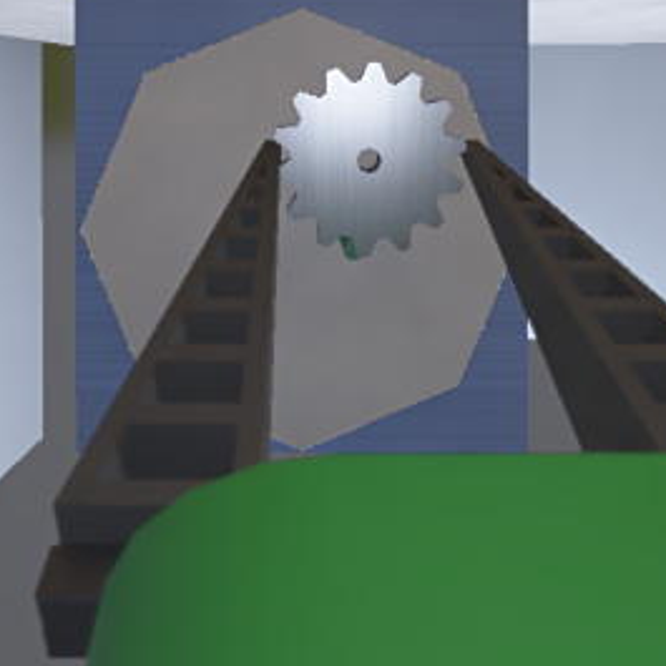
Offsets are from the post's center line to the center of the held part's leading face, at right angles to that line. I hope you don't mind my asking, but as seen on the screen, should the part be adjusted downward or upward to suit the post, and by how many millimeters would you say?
Downward, 24 mm
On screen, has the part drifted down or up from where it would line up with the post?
Up
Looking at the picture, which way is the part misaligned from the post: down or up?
Up
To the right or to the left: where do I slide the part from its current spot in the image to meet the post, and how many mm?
To the left, 3 mm
